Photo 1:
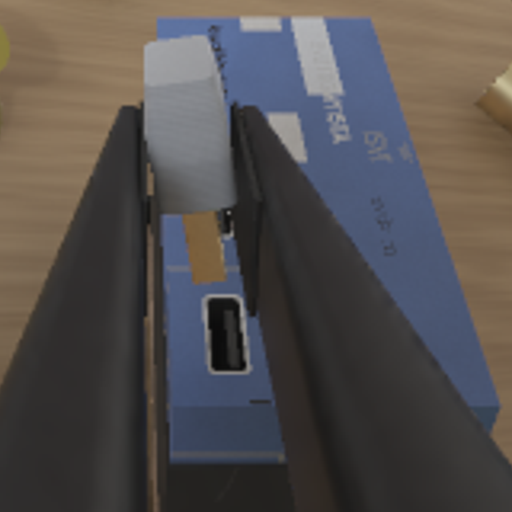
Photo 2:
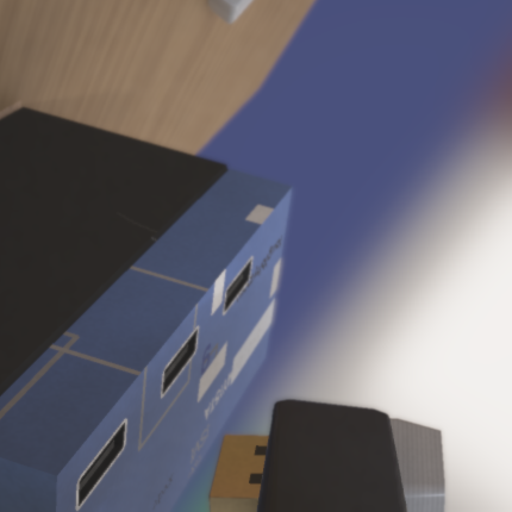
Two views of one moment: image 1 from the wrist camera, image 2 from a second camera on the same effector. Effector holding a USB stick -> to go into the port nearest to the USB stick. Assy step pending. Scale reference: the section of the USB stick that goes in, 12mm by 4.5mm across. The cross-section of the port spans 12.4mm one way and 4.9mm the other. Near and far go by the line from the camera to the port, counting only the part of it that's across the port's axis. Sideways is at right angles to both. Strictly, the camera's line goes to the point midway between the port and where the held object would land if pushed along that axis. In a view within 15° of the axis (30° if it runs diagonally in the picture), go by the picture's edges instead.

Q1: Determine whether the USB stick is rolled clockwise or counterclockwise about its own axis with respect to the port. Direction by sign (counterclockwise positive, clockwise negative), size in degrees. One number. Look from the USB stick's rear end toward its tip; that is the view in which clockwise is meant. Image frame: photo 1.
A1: 0

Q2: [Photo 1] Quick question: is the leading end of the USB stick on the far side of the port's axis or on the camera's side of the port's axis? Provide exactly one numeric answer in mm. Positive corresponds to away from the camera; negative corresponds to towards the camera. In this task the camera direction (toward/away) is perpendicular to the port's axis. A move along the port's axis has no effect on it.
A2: 0.4

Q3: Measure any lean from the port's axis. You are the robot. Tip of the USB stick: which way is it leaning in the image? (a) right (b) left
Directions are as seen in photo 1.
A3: a

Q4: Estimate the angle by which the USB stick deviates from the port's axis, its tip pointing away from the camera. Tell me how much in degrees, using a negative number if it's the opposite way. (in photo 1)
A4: -12
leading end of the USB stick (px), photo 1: (207, 255)
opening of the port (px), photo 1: (225, 333)
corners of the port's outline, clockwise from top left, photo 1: (206, 298), (238, 298), (246, 371), (212, 371)
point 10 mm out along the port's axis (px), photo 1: (229, 289)
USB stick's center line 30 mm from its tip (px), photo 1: (177, 59)
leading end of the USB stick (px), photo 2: (216, 476)
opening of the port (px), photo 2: (102, 462)
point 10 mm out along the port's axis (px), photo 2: (170, 485)
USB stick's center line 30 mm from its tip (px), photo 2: (441, 481)
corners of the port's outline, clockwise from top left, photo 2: (125, 421), (123, 446), (77, 507), (78, 480)
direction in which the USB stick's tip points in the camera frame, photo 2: [-1.00, -0.03, -0.02]
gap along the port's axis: 16.0 mm
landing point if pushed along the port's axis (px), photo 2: (106, 440)
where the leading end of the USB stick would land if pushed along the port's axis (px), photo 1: (202, 328)

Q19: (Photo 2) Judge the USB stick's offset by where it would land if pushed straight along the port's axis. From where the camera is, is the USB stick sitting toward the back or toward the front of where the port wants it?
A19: front

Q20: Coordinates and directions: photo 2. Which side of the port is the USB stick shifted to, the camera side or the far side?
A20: The camera side, 1.9 mm.

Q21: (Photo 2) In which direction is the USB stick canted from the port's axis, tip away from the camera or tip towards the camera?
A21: towards

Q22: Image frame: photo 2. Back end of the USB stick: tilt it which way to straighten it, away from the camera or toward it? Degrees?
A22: Toward the camera, 2°
